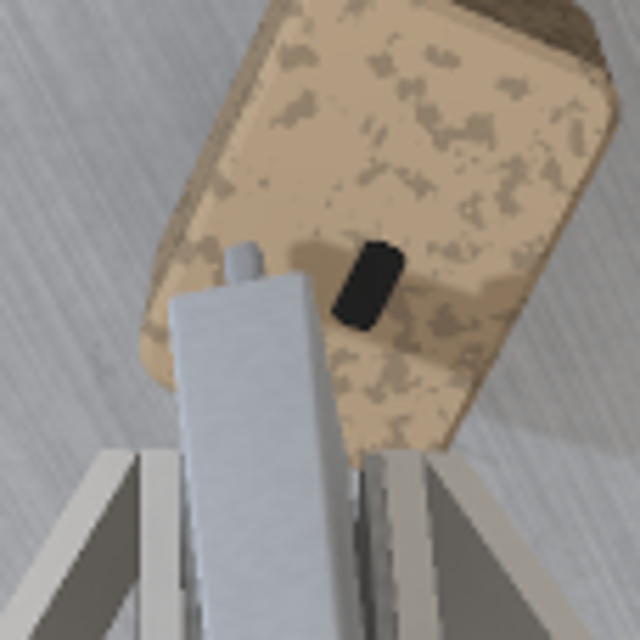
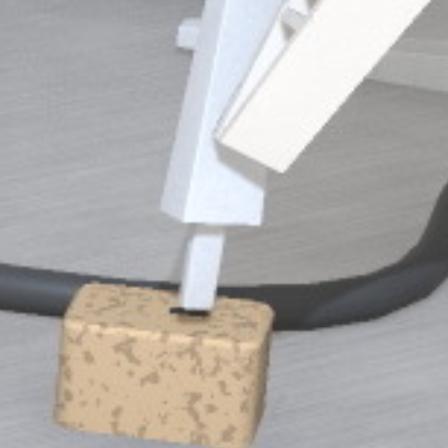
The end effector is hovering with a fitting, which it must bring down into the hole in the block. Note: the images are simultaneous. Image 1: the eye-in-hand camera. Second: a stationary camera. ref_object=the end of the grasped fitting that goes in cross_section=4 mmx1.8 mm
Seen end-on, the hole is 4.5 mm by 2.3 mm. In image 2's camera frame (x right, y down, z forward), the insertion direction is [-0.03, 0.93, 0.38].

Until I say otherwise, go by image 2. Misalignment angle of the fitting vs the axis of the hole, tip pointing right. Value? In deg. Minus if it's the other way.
-4

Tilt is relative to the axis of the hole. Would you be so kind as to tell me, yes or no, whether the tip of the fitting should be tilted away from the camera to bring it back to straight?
Yes

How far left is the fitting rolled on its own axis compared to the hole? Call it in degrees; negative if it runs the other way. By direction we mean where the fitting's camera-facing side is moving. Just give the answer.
-35

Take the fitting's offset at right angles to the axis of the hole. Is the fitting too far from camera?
No

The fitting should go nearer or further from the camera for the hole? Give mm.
Further, 5.7 mm.

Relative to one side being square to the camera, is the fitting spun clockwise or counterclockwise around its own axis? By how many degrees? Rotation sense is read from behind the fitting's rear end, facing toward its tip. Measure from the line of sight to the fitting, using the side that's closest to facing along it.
Unclear from this view: somewhere between 1 degree clockwise and 37 degrees counterclockwise. I'd look again from closer, or from another side.

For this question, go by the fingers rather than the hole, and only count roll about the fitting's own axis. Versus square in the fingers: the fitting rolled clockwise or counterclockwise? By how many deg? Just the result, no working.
counterclockwise, 13 degrees
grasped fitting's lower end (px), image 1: (248, 280)
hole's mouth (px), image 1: (369, 286)
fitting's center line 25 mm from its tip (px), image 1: (277, 565)
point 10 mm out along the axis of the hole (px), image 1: (371, 364)
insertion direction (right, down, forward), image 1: [0.10, -0.41, 0.91]
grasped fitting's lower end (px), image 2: (195, 306)
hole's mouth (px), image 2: (189, 312)
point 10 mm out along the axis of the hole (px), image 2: (197, 229)
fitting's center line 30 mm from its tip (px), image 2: (238, 47)
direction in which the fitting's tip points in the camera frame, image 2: [-0.12, 0.95, 0.29]
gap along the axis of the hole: 0.26 cm
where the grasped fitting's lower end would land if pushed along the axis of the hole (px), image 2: (193, 328)
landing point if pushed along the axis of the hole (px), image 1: (250, 261)

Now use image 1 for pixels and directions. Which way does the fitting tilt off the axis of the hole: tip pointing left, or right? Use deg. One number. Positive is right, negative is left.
-4

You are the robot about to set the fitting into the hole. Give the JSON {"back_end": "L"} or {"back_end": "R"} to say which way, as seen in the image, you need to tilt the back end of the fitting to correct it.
{"back_end": "L"}
